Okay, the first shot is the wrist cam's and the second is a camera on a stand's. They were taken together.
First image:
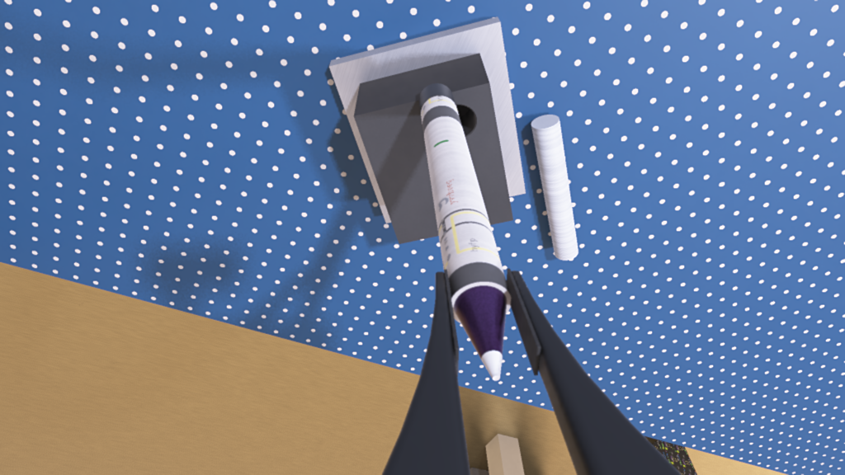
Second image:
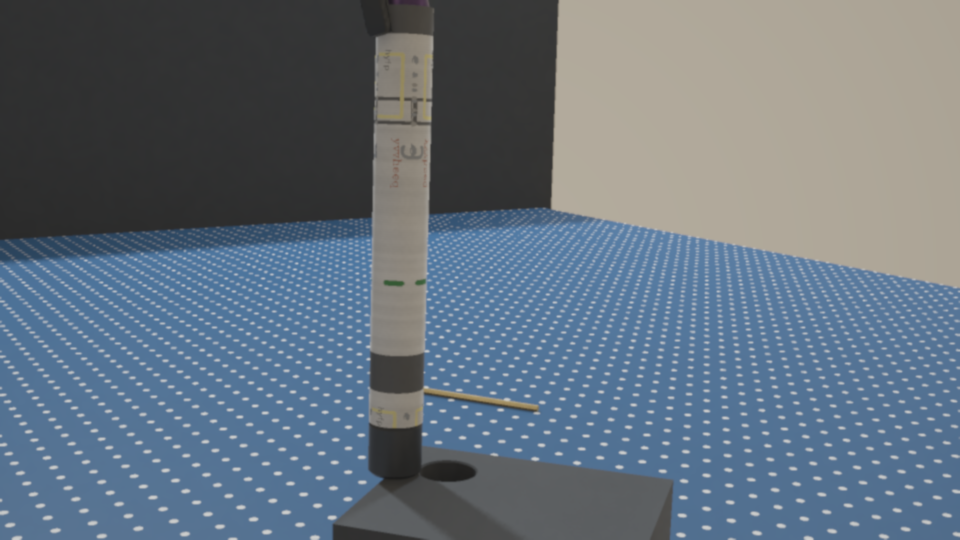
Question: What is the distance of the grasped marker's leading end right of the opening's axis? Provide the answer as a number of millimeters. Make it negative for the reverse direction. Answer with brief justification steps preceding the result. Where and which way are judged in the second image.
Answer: Leading end at [394, 471], opening at [447, 470]
Gap along the axis ≈ 0.4 mm
Pushed straight in, it lands at [394, 473]
Its miss has a component of 53.1 px left
Scale that way ≈ 3.57 px/mm
Offset = 53.1 / 3.57 = 14.9 mm
Answer: -14.9
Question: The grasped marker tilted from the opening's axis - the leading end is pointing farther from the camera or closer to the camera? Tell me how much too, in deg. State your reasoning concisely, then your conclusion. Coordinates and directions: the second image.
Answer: If it were straight, the grasped marker would be seen about 69° from end-on
It's seen about 71° from end-on
Its back end leans 71 - 69 = 2° farther from the camera, so its leading end points closer to the camera
Answer: 2 degrees closer
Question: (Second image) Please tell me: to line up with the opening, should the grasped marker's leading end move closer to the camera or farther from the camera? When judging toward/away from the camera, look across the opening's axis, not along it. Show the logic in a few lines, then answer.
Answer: The second image: leading end at [394, 471], opening at [447, 470]
The first image: leading end at [435, 99], opening at [458, 122]
Let g be the gap along the axis, d the offset away from the second image's camera, and s the offset to the right in the second image
s ≈ -14.9 mm
In the second image it looks -0.5 mm out along the axis: 0.93 g + 0.36 d + 0.01 s = -0.5
In the first image it looks -7.7 mm across the axis (right is positive): 0.92 d + 0.39 s = -7.7
Solving: g = 0.4 mm, d = -2.1 mm
Answer: Farther
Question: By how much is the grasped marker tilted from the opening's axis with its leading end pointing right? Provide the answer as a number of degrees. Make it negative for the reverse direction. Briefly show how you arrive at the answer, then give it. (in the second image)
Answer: Leading end at [394, 471]
50 mm back along its center line: [398, 294]
If it were straight, that would be at [396, 296]
The difference has a component of 2.2 px right
At about 3.69 px/mm, that's 2.2 / 3.69 = 0.6 mm
Its back end leans asin(0.6 / 50) = 1° that way, so its leading end points left
Answer: -1
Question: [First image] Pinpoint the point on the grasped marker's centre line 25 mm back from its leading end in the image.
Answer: [441, 123]
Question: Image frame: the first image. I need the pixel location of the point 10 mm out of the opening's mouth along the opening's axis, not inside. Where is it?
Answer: [459, 132]
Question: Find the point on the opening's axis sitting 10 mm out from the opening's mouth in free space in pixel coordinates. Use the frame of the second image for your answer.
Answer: [448, 436]
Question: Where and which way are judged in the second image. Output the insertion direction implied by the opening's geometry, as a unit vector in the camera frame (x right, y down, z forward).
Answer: [-0.02, 0.98, 0.18]
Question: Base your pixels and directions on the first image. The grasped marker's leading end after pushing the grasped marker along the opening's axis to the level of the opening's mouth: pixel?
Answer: [435, 98]
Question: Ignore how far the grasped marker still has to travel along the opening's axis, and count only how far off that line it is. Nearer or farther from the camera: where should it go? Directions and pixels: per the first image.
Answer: farther
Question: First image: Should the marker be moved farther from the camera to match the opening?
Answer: Yes
